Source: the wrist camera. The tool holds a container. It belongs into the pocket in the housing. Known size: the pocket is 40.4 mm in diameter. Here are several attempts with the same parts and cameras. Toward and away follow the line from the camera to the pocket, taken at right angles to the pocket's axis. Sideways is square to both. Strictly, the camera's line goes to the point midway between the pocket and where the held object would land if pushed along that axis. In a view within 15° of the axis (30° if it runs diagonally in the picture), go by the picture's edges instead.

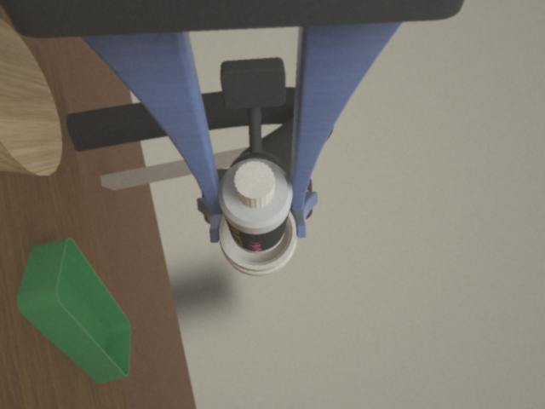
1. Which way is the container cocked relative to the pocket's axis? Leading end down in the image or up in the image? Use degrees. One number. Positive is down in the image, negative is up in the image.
0
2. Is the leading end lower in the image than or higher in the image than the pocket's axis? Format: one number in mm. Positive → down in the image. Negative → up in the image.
4
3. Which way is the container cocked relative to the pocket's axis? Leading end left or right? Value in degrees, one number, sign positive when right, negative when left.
-1
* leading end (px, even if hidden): (257, 227)
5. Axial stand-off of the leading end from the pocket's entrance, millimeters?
Hard to tell from nearly end-on: probably 4 to 28 mm. A look from the side would settle it.

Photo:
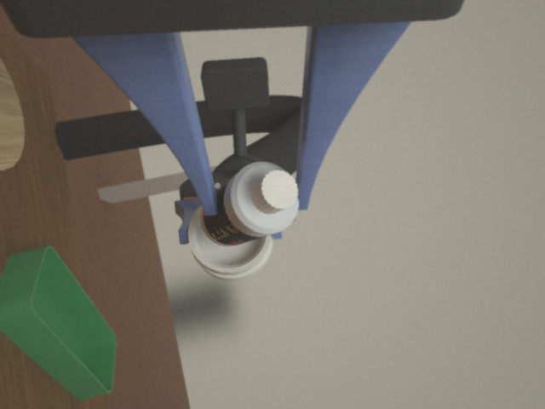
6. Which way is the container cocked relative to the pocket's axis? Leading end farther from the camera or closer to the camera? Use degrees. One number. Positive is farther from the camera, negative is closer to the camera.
16
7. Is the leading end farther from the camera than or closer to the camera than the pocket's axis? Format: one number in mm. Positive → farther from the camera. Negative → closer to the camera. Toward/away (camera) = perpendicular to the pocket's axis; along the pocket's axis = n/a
4
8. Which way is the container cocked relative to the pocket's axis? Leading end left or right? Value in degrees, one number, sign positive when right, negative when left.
-19
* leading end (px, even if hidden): (226, 219)
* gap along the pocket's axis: 11 mm

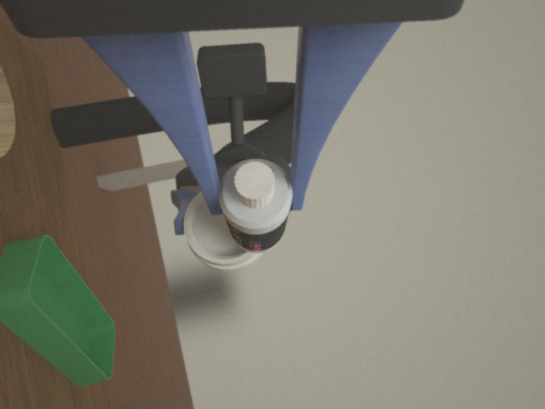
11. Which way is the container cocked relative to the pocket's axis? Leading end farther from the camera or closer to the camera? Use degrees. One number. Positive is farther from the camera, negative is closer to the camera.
1
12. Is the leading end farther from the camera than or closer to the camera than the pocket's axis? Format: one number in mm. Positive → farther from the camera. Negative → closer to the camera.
-9
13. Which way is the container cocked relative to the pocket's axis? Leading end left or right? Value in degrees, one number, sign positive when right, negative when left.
-1
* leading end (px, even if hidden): (257, 227)
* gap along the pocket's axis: 2 mm

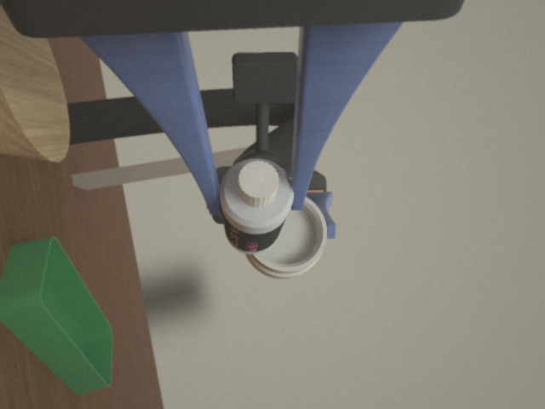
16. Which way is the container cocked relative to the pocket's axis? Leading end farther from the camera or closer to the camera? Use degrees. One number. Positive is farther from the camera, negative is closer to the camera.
0
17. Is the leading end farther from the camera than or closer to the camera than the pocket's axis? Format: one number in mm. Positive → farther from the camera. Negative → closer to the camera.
-7
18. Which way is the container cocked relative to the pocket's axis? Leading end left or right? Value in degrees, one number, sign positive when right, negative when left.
0
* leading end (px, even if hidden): (252, 228)
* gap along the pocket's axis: 5 mm

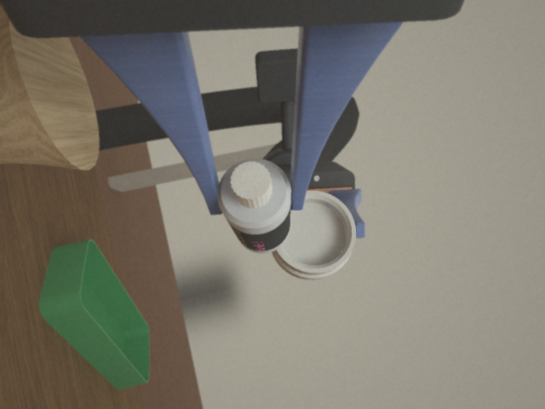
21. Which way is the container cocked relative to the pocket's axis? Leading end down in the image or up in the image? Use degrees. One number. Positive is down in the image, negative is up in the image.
0
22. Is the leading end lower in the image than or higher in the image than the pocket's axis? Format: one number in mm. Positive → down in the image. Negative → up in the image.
-1
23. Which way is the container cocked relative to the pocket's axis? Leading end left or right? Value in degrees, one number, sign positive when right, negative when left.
2
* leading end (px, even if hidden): (262, 227)
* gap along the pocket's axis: 3 mm

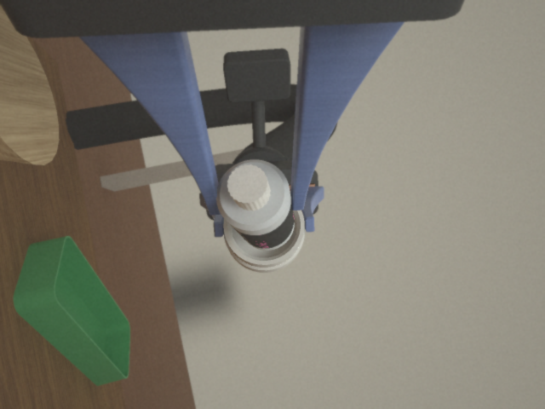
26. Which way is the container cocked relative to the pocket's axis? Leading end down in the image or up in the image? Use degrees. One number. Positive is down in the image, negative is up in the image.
-3
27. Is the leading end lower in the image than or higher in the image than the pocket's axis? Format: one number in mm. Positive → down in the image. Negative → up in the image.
3
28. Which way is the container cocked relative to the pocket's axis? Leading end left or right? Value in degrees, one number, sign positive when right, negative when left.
6
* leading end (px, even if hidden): (267, 223)
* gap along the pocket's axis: 10 mm
